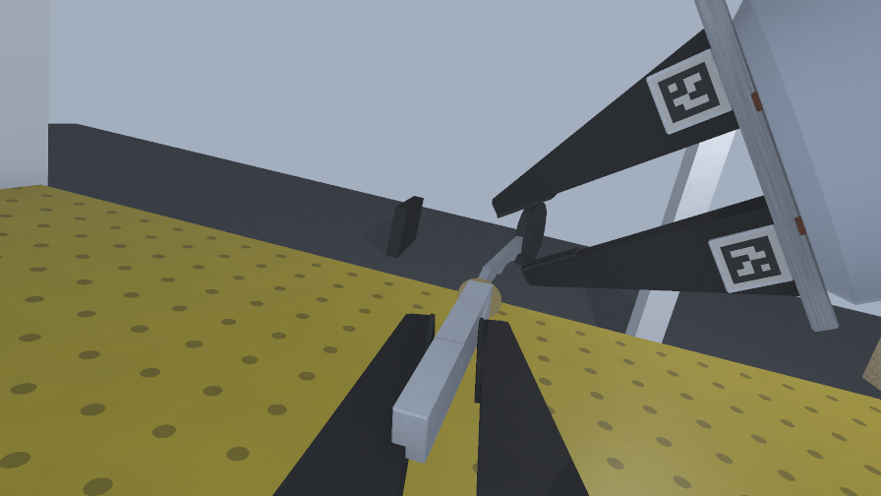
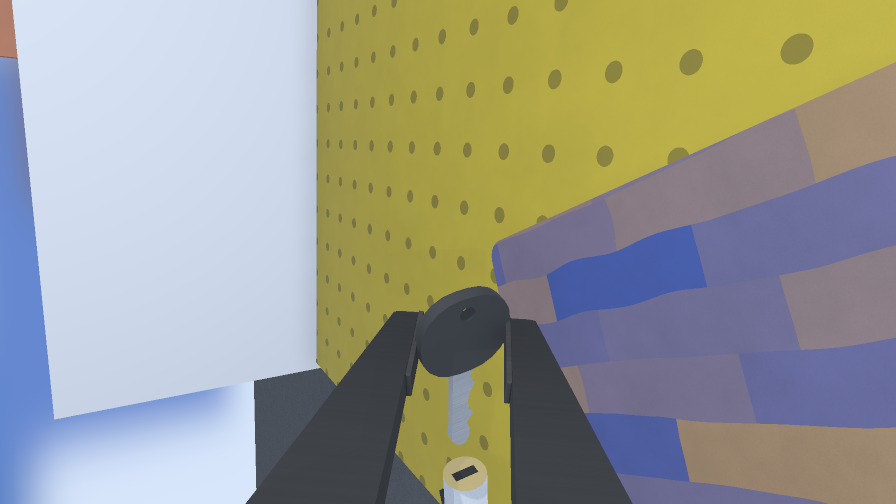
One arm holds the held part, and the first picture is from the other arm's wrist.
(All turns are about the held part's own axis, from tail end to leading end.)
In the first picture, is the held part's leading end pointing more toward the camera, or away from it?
toward
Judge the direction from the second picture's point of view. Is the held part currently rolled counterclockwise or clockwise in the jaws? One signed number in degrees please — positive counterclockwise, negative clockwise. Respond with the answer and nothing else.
31.3
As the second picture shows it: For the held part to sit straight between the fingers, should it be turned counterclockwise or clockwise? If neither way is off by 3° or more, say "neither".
clockwise
